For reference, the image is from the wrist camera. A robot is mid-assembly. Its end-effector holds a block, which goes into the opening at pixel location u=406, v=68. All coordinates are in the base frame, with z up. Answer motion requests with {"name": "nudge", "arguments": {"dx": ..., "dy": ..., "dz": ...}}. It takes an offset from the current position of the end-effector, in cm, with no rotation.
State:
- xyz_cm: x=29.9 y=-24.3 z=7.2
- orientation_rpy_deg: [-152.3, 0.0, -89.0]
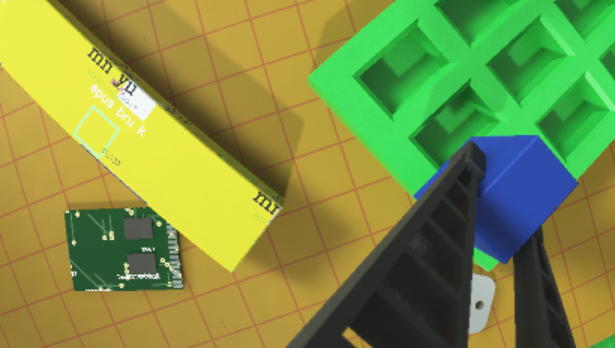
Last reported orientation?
[-152.3, 0.0, -89.0]
